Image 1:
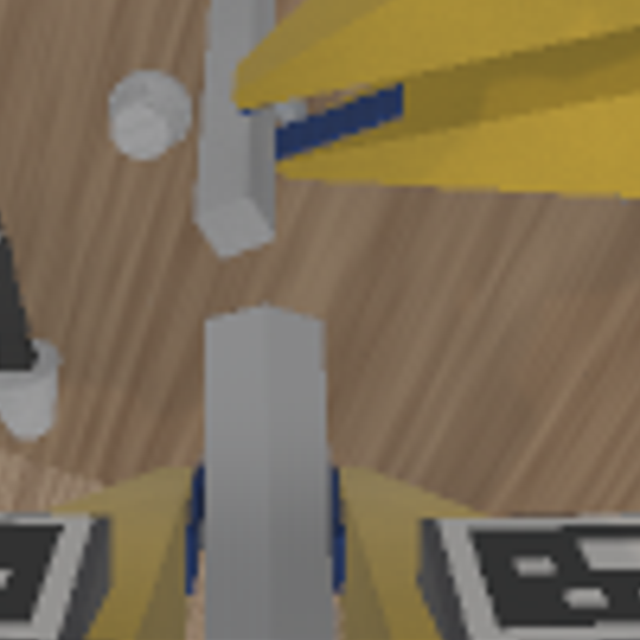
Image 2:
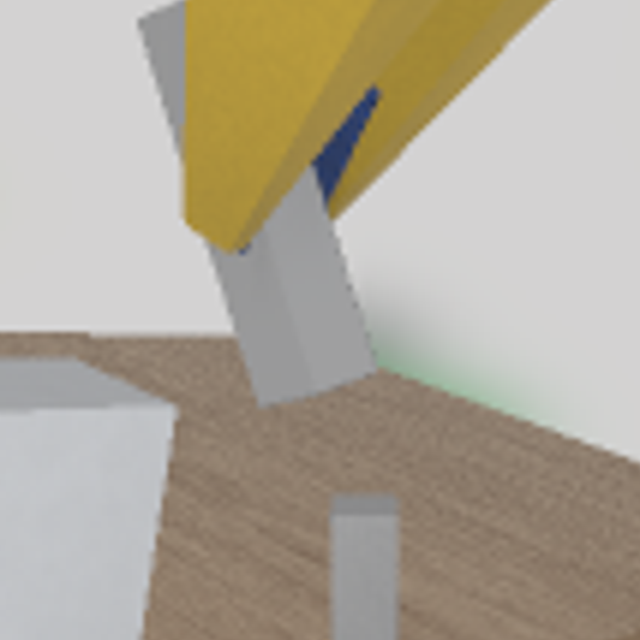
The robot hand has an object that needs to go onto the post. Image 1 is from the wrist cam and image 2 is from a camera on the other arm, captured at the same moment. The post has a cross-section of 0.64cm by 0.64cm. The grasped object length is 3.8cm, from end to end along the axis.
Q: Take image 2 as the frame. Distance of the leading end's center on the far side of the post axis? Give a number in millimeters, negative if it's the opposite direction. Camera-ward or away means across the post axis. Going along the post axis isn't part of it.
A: -1.1

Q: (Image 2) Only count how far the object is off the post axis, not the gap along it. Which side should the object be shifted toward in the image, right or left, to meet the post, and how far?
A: Right, 4.1 mm

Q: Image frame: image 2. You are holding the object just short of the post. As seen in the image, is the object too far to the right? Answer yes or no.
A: No

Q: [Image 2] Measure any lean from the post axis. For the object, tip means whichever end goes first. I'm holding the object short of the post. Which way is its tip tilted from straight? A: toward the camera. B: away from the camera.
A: A

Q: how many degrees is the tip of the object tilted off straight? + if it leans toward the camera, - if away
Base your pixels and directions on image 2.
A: +7°

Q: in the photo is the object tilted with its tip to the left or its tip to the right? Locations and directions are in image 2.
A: right

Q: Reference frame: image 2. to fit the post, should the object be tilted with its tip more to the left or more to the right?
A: left

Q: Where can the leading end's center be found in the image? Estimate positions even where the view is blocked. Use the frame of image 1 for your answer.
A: (261, 333)

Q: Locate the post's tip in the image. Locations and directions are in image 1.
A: (234, 228)

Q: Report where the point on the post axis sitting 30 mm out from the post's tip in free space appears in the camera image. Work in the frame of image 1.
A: (226, 452)

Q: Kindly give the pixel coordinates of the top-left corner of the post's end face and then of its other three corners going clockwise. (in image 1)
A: (192, 217), (248, 195), (276, 239), (221, 259)

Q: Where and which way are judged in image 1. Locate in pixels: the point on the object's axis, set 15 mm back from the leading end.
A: (264, 478)

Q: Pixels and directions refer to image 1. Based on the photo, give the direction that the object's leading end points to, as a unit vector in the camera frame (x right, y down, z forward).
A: [-0.02, -0.81, 0.58]

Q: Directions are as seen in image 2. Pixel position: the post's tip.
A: (364, 505)

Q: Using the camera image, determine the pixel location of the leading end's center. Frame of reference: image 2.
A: (320, 387)

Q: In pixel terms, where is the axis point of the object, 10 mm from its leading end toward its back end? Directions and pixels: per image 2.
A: (287, 285)

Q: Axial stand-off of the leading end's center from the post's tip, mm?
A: 12.1 mm

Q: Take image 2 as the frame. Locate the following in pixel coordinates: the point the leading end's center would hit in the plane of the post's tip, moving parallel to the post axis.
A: (321, 509)

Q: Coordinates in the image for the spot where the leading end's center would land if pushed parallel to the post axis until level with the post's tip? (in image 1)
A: (262, 251)

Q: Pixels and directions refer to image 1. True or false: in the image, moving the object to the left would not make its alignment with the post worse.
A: True

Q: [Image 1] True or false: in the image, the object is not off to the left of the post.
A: True

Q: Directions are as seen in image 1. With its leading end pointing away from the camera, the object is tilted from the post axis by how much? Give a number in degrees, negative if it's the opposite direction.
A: -18

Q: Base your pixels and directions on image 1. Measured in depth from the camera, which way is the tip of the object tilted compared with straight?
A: Toward the camera

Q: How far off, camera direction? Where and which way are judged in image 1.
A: 3.0 mm too far from the camera.

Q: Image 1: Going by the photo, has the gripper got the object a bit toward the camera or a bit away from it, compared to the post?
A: A bit away from the camera, 3.0 mm.
